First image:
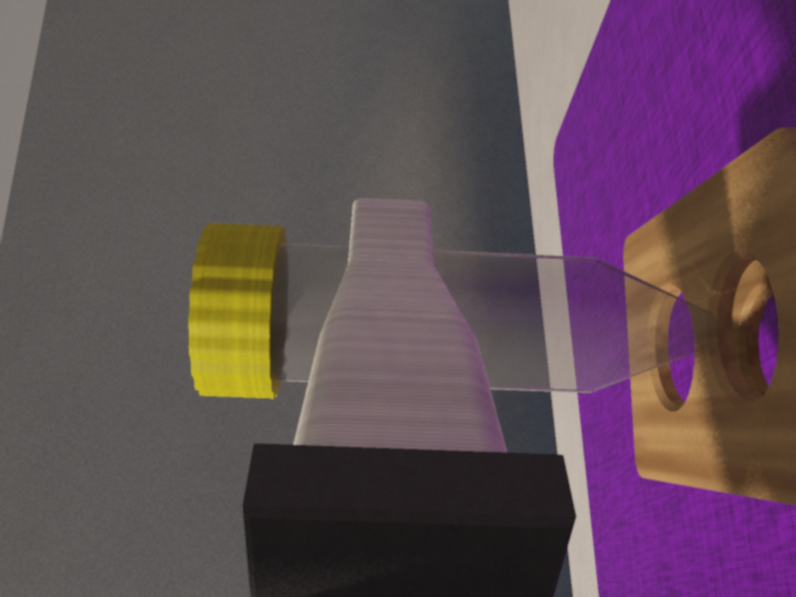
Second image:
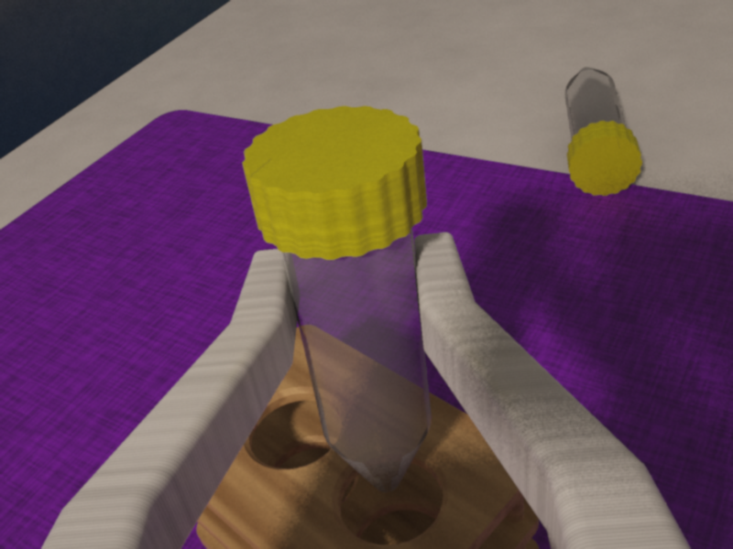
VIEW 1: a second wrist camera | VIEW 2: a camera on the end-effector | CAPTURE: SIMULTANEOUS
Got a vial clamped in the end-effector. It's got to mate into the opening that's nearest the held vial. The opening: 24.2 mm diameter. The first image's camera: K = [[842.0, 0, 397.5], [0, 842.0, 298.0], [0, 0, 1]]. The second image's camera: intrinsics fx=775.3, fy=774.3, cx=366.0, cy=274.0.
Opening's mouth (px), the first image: [739, 328]
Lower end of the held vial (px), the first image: [710, 329]
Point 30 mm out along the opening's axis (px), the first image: [564, 331]
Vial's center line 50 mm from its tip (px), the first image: [416, 317]
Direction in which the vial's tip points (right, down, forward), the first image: [1.00, 0.04, 0.04]
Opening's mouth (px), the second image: [389, 493]
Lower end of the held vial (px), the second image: [386, 481]
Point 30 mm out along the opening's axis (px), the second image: [369, 408]
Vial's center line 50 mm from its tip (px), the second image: [358, 312]
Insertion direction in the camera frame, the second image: [0.16, 0.76, 0.63]
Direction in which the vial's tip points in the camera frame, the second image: [0.12, 0.79, 0.60]
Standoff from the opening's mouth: 5.1 mm
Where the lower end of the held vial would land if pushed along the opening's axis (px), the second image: [389, 494]
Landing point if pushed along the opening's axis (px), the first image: [740, 329]
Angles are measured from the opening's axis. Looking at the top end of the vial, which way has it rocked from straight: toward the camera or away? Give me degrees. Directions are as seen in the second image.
Away from the camera, 2°
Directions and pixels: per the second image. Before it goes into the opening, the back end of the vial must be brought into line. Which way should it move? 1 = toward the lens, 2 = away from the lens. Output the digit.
1
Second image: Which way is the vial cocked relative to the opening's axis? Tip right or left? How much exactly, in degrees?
Left, 2°
